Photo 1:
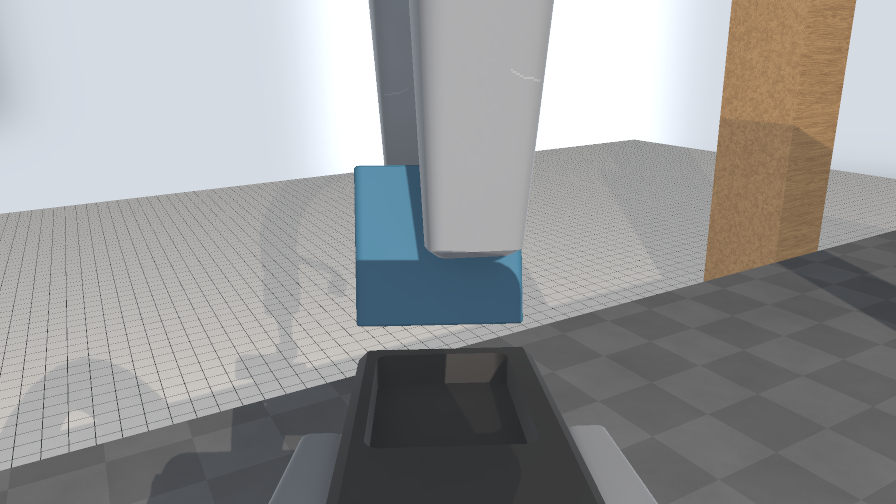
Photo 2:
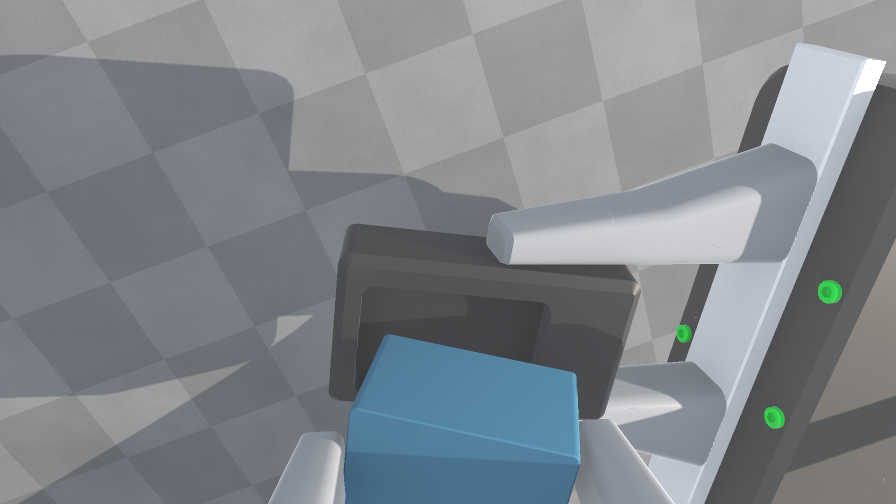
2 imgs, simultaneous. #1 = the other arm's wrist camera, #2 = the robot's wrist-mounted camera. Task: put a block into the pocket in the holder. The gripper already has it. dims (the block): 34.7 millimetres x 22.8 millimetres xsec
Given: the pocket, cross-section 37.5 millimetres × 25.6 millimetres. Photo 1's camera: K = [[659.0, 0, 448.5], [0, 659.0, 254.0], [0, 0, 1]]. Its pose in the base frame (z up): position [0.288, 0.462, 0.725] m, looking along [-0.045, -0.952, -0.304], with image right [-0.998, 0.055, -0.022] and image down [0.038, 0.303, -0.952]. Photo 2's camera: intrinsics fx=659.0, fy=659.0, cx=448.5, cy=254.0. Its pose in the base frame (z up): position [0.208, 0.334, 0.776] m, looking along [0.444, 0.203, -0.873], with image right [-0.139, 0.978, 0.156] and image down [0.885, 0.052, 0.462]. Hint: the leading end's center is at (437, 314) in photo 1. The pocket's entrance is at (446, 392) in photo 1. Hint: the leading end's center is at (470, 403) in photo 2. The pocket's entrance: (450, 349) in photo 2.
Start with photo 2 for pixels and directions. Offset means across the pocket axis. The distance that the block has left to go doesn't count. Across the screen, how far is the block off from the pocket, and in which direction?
2.5 mm to the right
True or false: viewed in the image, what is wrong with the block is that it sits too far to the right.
True
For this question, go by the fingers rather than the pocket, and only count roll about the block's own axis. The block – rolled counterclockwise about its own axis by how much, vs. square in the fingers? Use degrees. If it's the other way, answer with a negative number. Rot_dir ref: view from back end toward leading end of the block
-9
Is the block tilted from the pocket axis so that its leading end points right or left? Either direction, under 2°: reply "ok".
right
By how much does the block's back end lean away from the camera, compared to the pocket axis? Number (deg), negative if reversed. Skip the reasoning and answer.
-3
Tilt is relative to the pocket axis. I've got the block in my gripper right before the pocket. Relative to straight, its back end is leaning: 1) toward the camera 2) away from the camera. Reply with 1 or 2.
1
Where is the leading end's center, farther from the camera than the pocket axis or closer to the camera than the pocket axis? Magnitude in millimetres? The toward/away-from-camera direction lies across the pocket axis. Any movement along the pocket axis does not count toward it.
farther, 2.2 mm
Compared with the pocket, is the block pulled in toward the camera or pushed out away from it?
Pushed out
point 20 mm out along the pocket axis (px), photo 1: (445, 278)
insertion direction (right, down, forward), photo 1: [0.01, 0.98, 0.20]
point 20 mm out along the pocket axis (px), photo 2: (457, 414)
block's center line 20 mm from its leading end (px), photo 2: (454, 482)
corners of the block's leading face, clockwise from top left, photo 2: (384, 332), (578, 372), (550, 471), (372, 432)
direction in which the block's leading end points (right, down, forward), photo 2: [0.15, -0.40, 0.90]
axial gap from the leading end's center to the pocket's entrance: 14.8 mm
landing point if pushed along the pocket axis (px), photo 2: (463, 357)
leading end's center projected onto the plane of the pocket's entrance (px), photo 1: (437, 399)
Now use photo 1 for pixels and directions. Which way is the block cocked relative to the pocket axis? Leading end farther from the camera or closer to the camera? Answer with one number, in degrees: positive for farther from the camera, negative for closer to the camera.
-12
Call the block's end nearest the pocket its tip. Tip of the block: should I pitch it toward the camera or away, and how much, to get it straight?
Away, 12°
